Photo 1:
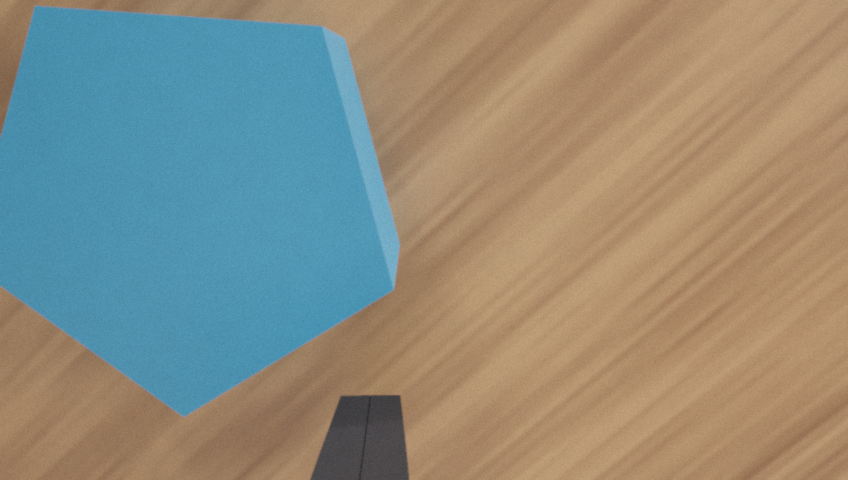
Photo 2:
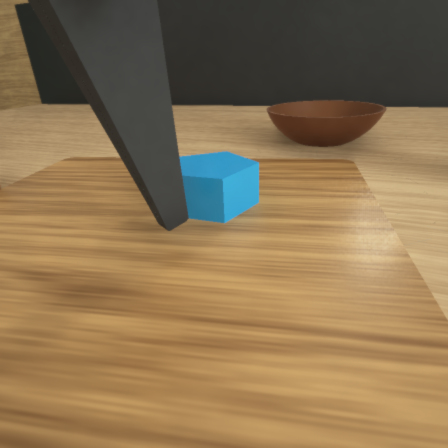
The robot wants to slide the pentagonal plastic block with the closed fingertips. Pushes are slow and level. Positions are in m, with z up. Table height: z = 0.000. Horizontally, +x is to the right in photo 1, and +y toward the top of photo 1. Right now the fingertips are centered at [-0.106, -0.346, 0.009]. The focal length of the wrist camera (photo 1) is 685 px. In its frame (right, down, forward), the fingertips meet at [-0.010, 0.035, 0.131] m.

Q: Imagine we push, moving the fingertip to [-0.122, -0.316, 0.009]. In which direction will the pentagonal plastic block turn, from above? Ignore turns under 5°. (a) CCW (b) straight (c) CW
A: b

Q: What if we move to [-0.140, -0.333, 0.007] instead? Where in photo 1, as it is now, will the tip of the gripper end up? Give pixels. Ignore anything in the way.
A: [190, 353]

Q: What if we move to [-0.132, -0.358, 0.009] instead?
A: [238, 474]

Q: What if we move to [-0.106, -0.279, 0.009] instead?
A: [366, 57]

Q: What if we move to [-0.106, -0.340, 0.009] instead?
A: [372, 392]

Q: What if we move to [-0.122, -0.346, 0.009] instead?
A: [286, 420]
